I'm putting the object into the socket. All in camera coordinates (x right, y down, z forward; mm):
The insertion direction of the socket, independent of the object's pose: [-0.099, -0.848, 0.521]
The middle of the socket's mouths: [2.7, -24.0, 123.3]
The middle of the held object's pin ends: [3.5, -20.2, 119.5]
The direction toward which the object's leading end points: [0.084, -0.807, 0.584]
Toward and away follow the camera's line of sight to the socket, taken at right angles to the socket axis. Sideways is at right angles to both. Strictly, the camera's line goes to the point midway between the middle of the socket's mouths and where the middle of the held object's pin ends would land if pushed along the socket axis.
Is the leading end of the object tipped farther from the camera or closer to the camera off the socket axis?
Farther

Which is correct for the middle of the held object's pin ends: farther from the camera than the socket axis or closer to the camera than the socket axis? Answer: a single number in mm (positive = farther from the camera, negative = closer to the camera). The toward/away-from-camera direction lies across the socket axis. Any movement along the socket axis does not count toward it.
-1.2

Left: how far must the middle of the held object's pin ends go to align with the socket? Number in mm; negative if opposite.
0.4

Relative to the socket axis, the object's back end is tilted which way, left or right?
Left
